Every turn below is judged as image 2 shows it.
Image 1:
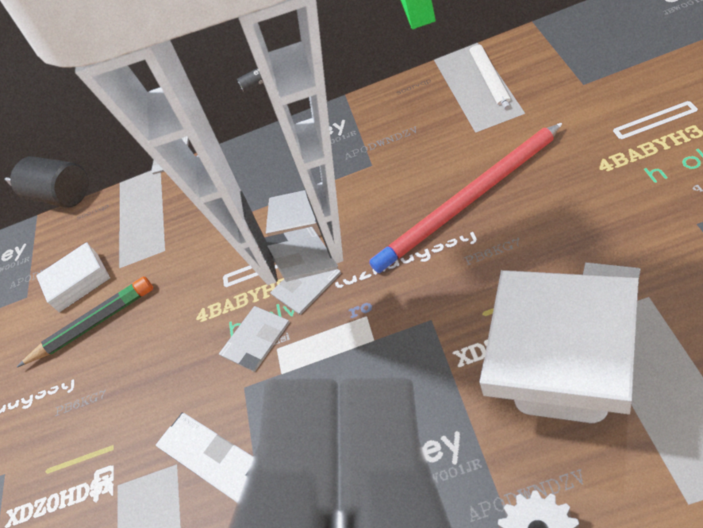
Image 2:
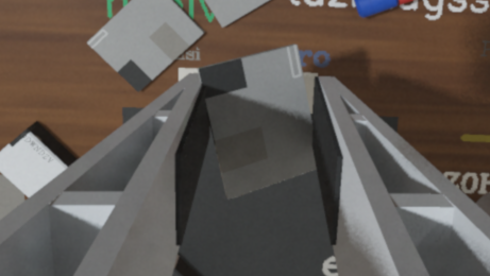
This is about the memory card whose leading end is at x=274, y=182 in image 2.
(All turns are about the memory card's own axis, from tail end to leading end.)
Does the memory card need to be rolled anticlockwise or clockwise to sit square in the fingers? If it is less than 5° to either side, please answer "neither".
Clockwise
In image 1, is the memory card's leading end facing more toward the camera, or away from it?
Toward
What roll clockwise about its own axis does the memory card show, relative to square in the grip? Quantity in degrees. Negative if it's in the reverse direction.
-17.0
